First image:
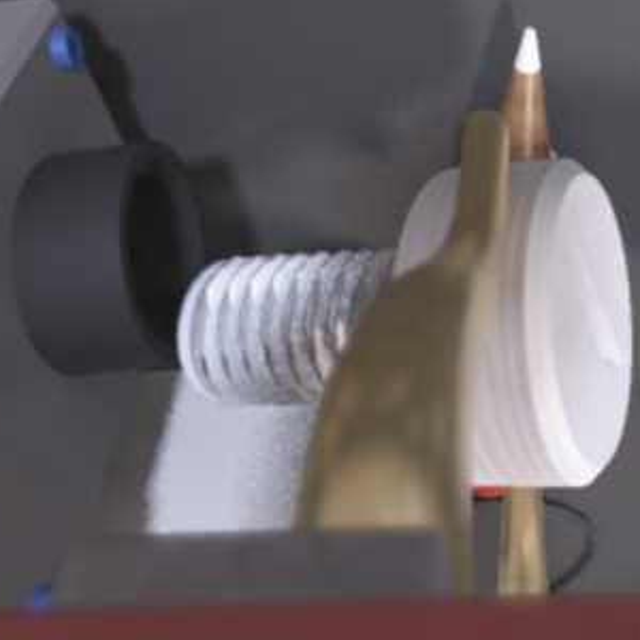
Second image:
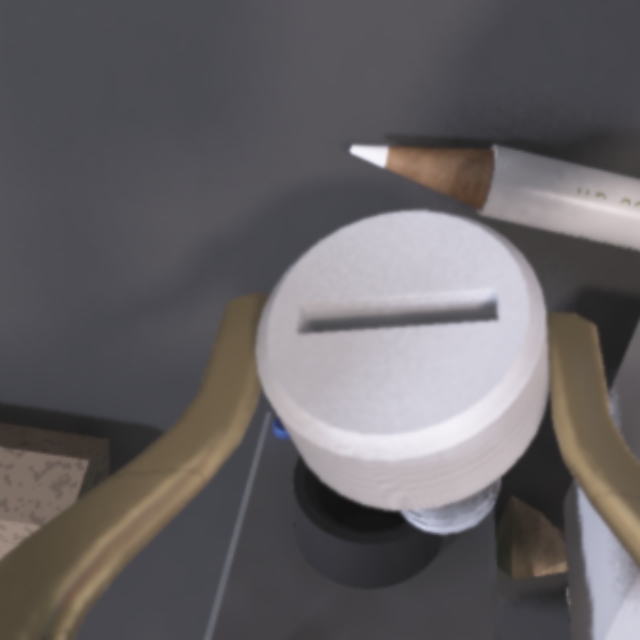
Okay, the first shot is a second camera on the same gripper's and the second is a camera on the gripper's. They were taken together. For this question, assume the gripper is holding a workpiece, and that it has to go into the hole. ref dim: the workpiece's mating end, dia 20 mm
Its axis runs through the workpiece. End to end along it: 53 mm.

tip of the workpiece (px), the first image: x=225, y=331
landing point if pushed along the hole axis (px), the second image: x=445, y=493
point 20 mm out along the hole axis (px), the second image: x=377, y=393
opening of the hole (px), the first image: x=169, y=250
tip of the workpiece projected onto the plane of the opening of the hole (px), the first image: x=196, y=335
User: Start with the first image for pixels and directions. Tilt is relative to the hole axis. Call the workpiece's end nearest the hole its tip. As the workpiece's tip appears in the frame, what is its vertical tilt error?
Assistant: Tip tilted up
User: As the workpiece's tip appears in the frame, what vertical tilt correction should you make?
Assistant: Tip tilted down
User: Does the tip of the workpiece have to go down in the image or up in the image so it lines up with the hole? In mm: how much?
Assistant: 11.7 mm up
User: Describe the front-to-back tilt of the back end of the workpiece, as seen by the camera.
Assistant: Leaning toward the camera
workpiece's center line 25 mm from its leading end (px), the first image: x=388, y=324
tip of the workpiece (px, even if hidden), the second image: x=446, y=478
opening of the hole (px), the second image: x=373, y=473
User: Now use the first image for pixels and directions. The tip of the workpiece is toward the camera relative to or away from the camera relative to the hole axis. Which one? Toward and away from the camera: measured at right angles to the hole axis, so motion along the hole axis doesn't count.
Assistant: away
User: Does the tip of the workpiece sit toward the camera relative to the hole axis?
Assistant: no
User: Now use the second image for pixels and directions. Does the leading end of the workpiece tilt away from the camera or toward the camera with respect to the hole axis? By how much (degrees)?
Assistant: 17° away
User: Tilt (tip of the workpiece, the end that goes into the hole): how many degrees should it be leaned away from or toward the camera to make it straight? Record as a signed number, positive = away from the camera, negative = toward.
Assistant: -17°
